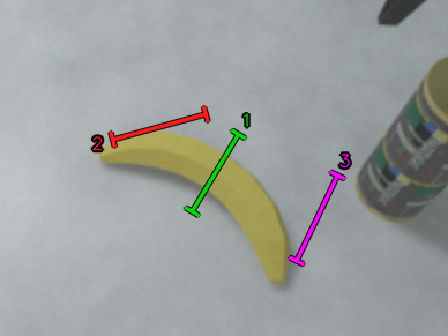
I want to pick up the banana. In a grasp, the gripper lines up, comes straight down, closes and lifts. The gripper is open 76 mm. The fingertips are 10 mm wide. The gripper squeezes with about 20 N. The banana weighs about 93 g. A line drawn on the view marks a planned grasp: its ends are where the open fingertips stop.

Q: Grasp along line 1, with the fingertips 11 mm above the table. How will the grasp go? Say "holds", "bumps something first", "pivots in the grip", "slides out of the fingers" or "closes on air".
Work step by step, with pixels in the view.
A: Open fingertips: [192, 211] and [238, 134]
Way in: clear.
The fingers overlap it by 18 mm from their tips.
Width at the pads: 34 mm
Once gripped, the pads press on it about 5° from head-on.
Weight: about 93 g
Center of mass: [208, 180], 10 mm horizontally from the middle of where it's gripped
The pads can hold that.
Answer: holds
